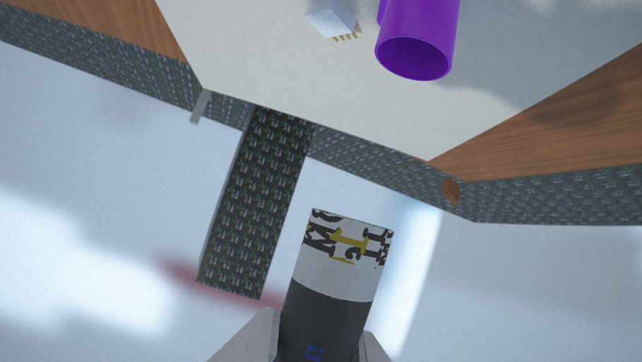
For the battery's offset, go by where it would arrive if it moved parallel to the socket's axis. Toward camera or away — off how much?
3.9 mm toward the camera.
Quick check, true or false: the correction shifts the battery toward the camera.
False
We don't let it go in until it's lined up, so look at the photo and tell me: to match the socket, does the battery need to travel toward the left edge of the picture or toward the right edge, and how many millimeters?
Toward the right edge, 5.5 mm
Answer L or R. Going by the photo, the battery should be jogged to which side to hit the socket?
R
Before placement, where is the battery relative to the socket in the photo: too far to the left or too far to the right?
It's too far to the left.
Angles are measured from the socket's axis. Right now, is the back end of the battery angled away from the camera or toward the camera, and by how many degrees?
Away from the camera, 5 degrees
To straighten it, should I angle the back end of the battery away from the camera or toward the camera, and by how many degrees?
Toward the camera, 5 degrees
